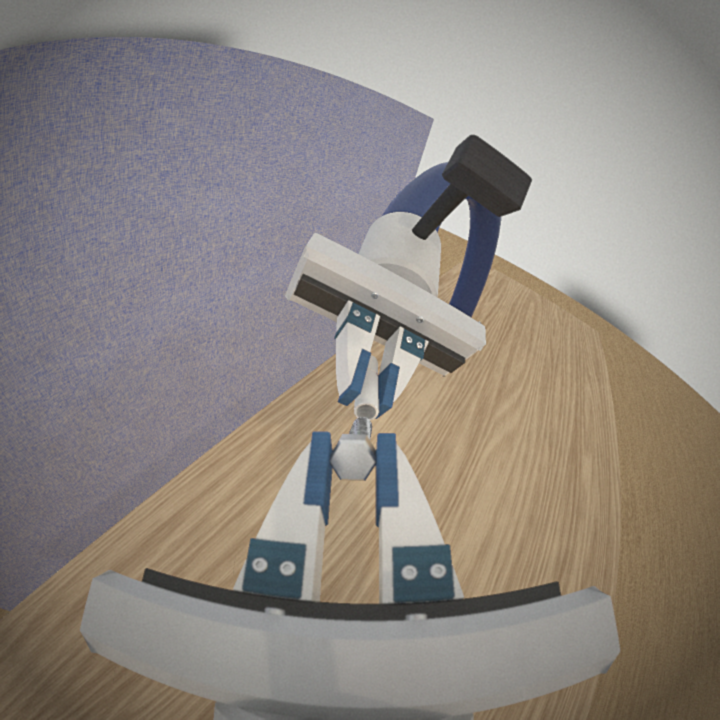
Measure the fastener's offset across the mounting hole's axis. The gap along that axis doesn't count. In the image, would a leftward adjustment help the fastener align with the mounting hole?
No
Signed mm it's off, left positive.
1.6 mm
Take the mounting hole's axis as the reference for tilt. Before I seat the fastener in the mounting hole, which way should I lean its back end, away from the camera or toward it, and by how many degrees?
Away from the camera, by 29 degrees.
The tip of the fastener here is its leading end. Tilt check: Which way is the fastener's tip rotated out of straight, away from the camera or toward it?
The tip is rotated 29° away from the camera.
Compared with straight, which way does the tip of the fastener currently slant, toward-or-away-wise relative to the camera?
Away from the camera
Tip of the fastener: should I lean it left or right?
Left.
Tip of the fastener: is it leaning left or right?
Right.
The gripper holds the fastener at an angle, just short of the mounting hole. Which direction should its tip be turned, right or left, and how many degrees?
Left, 3 degrees
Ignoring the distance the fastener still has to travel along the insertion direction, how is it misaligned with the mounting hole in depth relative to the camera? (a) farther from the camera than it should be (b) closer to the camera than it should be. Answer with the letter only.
b
